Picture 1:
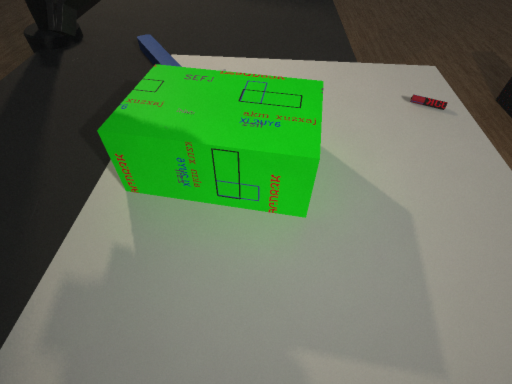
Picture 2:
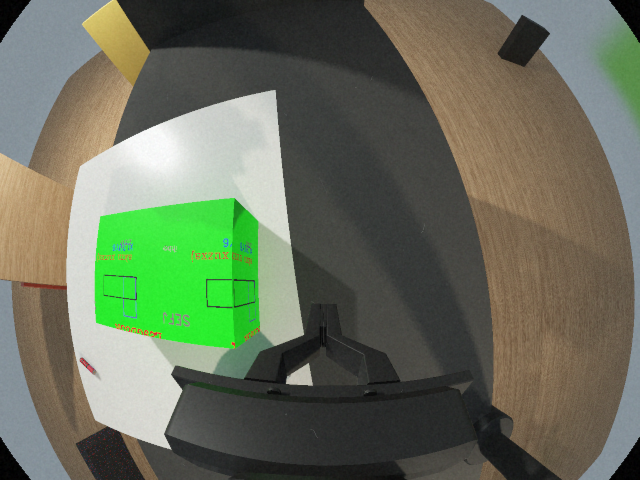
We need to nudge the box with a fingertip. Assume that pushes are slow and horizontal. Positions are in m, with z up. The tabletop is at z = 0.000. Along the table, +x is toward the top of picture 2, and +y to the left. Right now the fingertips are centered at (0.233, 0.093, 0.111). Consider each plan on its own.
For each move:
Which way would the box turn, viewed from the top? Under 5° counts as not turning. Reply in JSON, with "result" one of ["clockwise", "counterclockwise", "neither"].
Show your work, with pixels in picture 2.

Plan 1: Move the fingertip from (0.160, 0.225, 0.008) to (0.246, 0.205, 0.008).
Center of mass: (169, 273)
Path: (205, 358) to (219, 284)
Looking along the push, its line passes 0.048 m right of the center of mass.
Pushing on the right turns it counterclockwise.
Answer: {"result": "counterclockwise"}

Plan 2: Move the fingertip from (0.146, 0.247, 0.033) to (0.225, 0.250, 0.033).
Center of mass: (169, 273)
Path: (179, 372) to (172, 301)
Looking along the push, its line passes 0.002 m right of the center of mass.
That leaves almost no lever to turn it.
Answer: {"result": "neither"}
